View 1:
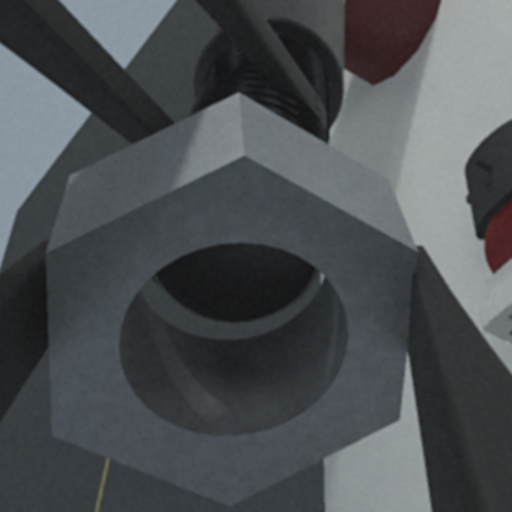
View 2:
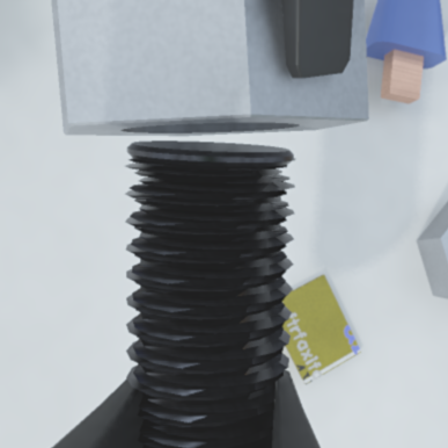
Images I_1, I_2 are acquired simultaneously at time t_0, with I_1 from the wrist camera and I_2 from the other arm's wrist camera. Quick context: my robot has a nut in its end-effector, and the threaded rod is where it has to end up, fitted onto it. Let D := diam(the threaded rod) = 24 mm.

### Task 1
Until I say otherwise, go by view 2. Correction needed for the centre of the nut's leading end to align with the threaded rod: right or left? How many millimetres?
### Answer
0 mm
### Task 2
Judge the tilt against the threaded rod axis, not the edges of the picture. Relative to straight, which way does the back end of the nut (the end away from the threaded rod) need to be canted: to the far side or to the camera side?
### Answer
Camera side
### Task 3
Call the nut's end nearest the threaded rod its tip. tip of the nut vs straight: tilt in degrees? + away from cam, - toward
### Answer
-5.3°
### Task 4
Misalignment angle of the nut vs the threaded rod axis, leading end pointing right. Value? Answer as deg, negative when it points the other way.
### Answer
4.4
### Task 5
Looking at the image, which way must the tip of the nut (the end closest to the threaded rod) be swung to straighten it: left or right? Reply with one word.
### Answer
left
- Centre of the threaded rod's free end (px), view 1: (234, 248)
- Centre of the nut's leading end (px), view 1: (232, 256)
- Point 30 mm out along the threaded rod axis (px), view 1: (205, 379)
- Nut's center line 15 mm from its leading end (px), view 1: (235, 317)
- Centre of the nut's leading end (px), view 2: (212, 128)
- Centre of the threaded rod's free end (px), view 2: (212, 146)
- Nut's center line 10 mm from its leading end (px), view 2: (207, 54)
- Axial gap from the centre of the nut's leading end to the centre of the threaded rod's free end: 2 mm
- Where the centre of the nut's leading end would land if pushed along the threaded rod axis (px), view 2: (212, 146)
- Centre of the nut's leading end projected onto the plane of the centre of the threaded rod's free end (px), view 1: (234, 248)
